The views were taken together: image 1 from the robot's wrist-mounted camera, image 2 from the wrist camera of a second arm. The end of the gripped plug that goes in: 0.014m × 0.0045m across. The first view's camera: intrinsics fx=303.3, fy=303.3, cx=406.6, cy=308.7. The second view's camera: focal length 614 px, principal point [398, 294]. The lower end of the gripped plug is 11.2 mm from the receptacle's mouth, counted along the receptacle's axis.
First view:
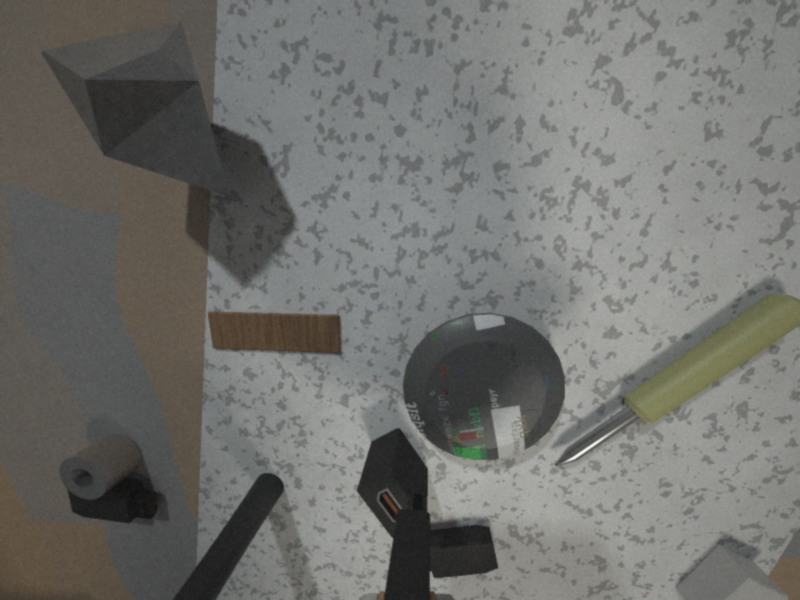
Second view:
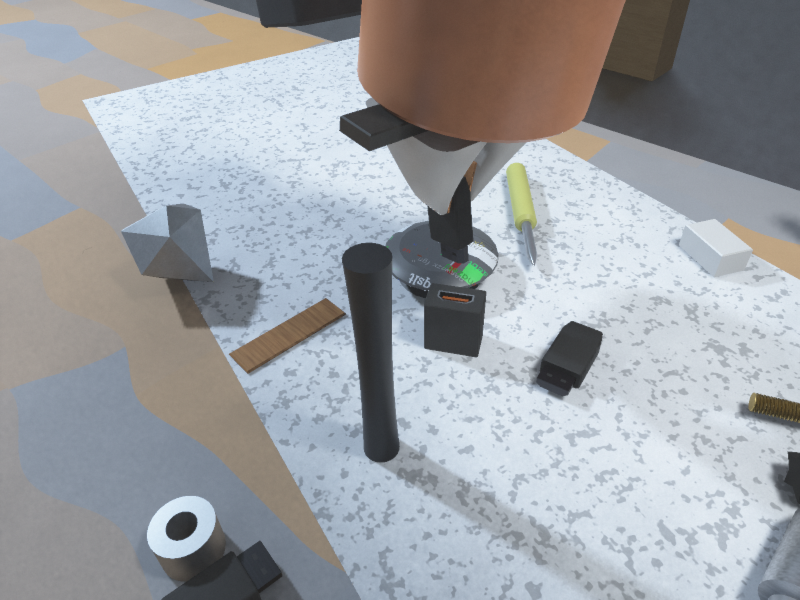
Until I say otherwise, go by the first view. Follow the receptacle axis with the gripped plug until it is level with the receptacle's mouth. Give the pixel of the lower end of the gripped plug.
[416, 485]
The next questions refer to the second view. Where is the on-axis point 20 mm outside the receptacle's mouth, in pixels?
[457, 260]
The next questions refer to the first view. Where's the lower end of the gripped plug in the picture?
[415, 513]
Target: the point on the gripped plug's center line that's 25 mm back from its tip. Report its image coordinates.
[408, 595]
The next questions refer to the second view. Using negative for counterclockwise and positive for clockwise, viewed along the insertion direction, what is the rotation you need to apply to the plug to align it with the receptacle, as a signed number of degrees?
-33°
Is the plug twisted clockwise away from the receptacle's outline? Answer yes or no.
Yes
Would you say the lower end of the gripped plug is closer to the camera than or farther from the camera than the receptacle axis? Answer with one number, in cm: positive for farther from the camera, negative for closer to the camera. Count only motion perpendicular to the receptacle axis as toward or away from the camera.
+1.3
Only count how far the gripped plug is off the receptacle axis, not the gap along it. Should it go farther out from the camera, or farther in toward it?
Farther in toward the camera, 13 mm.
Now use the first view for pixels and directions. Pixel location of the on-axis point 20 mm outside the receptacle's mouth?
[383, 565]
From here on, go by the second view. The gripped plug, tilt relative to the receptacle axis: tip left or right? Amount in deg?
Right, 6 degrees
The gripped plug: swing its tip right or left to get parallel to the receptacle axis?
Left
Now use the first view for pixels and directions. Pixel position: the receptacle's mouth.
[391, 507]
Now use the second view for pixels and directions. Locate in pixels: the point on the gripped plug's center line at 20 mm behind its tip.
[449, 217]
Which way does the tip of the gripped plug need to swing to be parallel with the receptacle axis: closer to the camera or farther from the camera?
Farther
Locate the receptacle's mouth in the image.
[455, 297]
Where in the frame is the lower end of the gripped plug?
[453, 258]
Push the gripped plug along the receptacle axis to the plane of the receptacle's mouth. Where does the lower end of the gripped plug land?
[452, 277]
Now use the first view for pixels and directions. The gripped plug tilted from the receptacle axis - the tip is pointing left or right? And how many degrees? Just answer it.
Right, 1 degree
